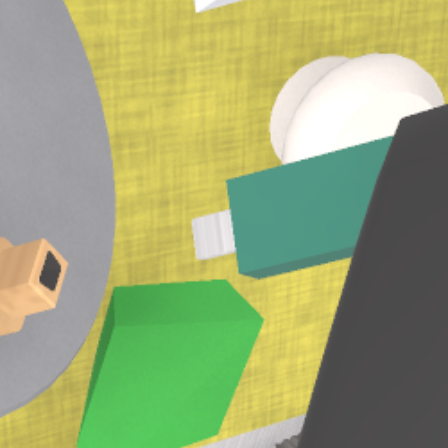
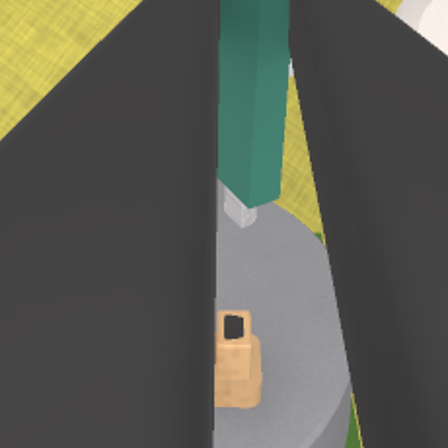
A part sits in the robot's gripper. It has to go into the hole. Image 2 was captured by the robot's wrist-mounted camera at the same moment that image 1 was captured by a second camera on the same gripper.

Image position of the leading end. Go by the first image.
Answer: [199, 241]

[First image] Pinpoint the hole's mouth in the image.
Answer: [50, 272]

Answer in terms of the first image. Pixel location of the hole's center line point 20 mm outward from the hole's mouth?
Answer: [165, 240]

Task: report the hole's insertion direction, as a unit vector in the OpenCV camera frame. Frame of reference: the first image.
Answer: [-0.92, 0.23, 0.31]

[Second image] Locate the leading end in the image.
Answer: [240, 216]

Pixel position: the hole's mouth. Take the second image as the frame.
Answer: [234, 327]

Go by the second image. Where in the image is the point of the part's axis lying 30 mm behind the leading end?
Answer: [249, 59]

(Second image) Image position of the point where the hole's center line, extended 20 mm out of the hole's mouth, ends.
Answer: [236, 237]

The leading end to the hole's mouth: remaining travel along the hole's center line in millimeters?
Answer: 25 mm

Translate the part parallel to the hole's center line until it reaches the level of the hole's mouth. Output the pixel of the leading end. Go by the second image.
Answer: [237, 332]

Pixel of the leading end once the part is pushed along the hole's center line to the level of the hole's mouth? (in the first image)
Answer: [51, 281]

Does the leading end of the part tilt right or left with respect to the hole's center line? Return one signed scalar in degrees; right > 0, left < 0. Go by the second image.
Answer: -1.4

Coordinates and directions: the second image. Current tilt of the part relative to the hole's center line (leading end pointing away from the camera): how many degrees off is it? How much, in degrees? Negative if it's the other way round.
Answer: -0.1

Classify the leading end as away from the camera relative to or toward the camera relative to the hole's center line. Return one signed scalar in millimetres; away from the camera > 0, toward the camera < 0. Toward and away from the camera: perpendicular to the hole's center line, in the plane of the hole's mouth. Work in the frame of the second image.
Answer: -1

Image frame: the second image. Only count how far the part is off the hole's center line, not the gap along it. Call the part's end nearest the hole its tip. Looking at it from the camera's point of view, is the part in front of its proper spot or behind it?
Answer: front

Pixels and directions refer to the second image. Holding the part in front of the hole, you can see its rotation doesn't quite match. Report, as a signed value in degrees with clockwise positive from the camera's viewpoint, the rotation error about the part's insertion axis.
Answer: -31.1 degrees

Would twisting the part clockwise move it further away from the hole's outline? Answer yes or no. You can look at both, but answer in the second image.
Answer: No
